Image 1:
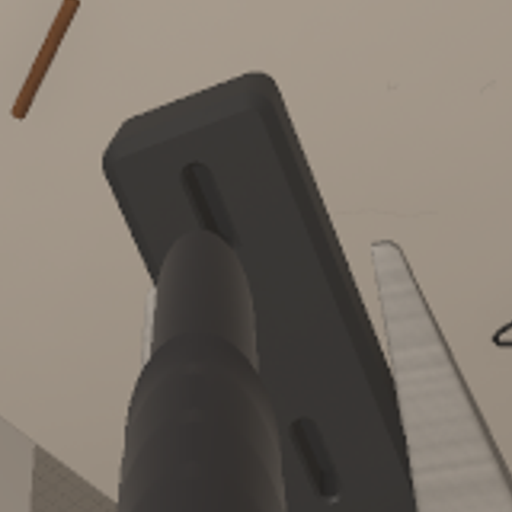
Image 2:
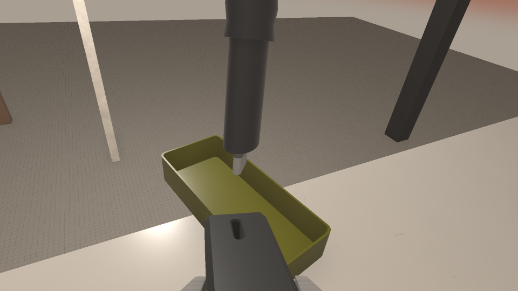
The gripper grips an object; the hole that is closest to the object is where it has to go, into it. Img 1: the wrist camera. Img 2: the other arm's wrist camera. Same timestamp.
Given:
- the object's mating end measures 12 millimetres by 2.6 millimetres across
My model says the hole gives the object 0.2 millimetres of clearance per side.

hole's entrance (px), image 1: (210, 211)
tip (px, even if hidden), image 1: (205, 291)
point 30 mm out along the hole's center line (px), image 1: (189, 288)
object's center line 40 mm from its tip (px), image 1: (203, 470)
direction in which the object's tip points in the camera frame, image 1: [-0.07, -0.38, 0.92]
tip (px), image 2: (239, 167)
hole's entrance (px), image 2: (237, 228)
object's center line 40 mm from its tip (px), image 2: (250, 33)
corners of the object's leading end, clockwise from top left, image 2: (239, 160), (246, 161), (239, 175), (231, 174)
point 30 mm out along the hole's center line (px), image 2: (238, 145)
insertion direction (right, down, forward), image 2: [-0.03, 0.96, 0.27]
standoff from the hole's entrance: 23.5 mm
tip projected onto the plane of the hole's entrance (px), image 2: (238, 232)
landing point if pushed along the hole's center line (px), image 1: (219, 231)
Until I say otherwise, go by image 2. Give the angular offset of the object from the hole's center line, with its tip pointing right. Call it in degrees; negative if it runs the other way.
-3.3
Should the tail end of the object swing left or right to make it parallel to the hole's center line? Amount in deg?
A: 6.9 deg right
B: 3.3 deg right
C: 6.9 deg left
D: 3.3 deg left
D
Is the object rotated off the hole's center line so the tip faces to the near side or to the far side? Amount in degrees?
far side, 4.2 deg
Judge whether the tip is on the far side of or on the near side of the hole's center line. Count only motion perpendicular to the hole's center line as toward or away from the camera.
near side
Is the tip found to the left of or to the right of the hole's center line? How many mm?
right, 0.4 mm
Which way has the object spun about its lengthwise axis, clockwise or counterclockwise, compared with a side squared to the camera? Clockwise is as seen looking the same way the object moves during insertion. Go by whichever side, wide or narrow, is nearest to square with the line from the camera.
clockwise
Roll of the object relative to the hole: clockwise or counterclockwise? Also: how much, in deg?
clockwise, 19.0 deg
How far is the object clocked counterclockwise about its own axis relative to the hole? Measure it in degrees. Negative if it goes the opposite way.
-19.0
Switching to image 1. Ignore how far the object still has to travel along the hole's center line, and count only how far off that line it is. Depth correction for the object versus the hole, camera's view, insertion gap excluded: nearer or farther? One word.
nearer
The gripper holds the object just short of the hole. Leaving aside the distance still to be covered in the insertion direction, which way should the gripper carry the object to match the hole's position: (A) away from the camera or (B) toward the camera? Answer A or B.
B
